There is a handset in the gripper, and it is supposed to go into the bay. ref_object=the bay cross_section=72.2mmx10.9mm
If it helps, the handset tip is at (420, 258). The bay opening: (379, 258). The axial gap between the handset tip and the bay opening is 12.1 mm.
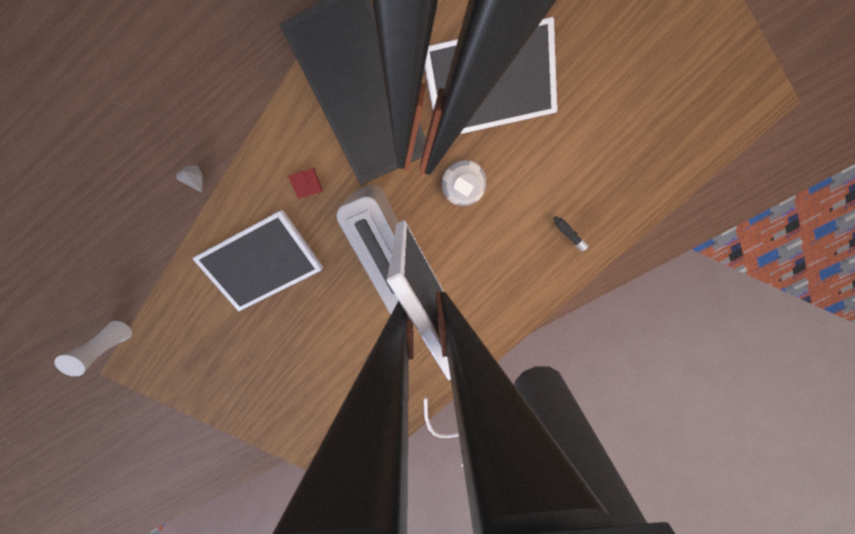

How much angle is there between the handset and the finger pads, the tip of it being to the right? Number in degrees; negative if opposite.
0

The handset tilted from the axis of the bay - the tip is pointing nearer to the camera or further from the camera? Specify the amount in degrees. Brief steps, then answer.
Tip at (420, 258)
50 mm back along its center line: (422, 285)
If it were straight, that would be at (422, 287)
The difference has a component of 2.1 px nearer to the camera
At about 1.35 px/mm, that's 2.1 / 1.35 = 1.6 mm
Its tail end leans asin(1.6 / 50) = 2° that way, so its tip points further from the camera
Final answer: 2° further

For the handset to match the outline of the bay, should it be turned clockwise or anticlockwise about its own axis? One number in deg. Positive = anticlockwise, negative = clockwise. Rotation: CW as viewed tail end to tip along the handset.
-4

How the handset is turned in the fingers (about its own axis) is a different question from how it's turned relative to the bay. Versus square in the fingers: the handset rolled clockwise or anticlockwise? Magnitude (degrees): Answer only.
24° anticlockwise

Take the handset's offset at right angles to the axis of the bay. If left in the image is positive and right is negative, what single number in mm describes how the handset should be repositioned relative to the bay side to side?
+33.5 mm

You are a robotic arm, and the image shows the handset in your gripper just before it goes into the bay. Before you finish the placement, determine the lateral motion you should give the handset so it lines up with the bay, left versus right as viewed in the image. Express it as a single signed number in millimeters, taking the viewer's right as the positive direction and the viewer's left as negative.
-33.5 mm

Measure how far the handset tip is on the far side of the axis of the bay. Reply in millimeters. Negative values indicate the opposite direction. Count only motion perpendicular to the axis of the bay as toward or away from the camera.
-8.1

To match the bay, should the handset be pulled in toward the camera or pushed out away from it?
Pushed out

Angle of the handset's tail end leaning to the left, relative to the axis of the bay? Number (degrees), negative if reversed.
0

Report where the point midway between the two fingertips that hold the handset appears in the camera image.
(424, 302)

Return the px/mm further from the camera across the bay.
1.1

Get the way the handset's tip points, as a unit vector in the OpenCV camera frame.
[-0.05, -0.38, 0.93]

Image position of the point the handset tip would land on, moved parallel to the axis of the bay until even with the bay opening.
(420, 253)
